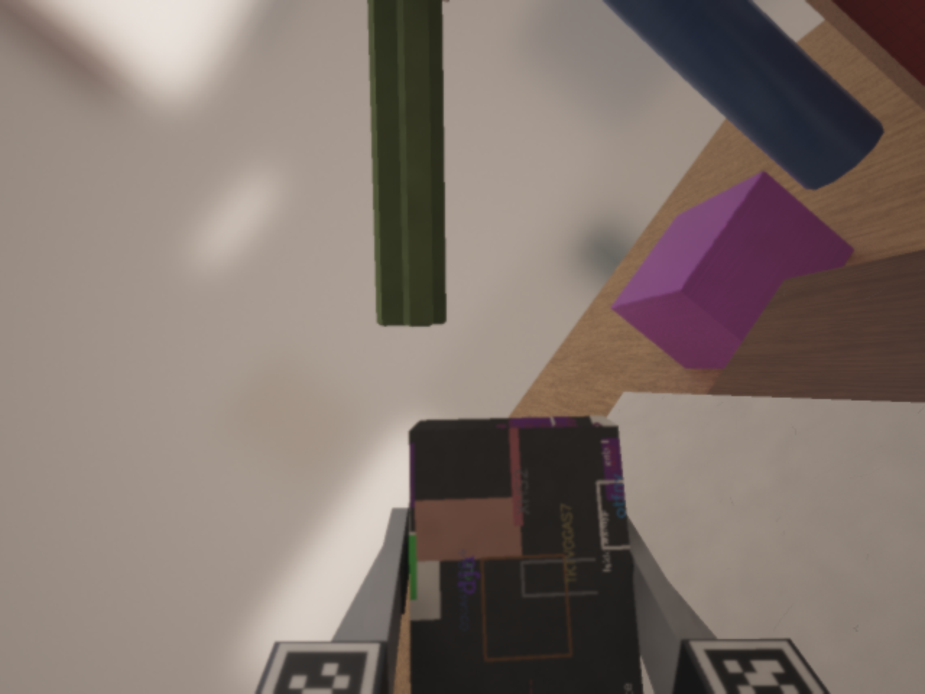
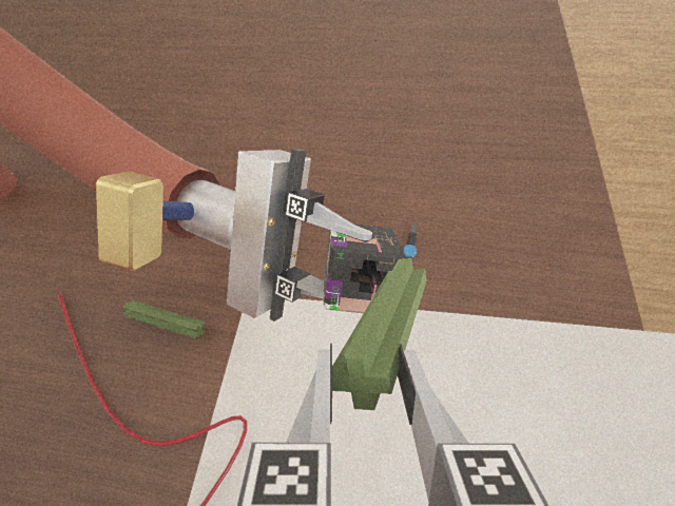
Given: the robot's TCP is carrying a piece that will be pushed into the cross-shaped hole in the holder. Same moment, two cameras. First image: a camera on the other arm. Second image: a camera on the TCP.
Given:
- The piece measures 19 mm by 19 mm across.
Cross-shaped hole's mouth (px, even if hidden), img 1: [477, 426]
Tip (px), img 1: [411, 324]
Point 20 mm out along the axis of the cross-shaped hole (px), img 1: [474, 348]
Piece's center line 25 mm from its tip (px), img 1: [409, 236]
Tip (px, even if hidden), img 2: [407, 275]
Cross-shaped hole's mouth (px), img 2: [368, 276]
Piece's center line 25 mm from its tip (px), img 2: [399, 293]
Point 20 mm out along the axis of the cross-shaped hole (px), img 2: [371, 291]
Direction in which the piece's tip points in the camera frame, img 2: [0.32, -0.29, 0.90]
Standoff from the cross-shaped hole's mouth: 0.031 m
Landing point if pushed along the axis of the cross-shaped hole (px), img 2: [398, 254]
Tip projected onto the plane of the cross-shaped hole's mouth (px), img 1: [412, 432]

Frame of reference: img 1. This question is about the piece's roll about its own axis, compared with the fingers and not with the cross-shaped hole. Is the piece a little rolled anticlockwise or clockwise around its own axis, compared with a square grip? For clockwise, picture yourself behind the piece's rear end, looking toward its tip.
Anticlockwise

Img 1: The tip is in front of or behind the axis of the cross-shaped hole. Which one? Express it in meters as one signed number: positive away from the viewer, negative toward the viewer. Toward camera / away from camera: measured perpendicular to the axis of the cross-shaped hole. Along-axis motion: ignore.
+0.015

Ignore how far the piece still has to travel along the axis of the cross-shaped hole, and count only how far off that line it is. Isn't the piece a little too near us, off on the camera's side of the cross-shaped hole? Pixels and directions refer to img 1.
No

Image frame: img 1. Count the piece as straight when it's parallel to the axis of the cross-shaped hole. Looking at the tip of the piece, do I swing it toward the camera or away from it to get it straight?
Toward

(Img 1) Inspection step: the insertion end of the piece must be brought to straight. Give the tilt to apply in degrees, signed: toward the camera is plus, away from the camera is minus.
20°

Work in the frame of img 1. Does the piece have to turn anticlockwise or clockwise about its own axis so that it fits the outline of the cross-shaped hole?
Clockwise

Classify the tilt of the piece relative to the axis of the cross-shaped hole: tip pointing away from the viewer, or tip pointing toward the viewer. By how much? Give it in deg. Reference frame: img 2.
9 deg away

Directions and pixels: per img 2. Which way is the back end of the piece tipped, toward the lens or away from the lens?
Toward the lens
